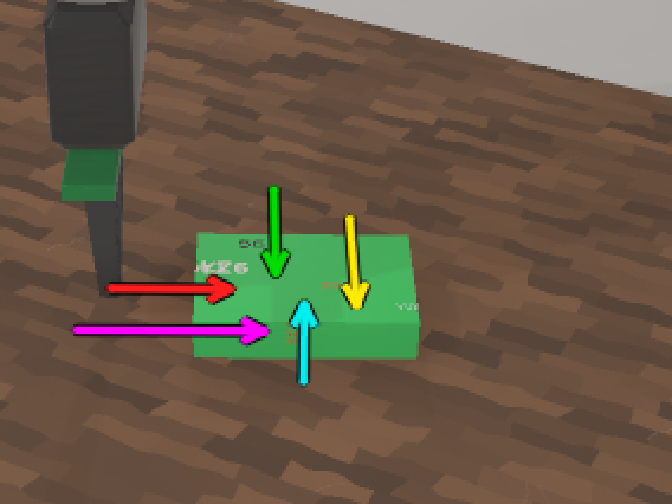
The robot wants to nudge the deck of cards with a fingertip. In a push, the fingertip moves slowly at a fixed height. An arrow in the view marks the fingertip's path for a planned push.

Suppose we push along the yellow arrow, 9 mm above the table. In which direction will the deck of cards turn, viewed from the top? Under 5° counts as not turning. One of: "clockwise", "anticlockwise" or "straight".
clockwise
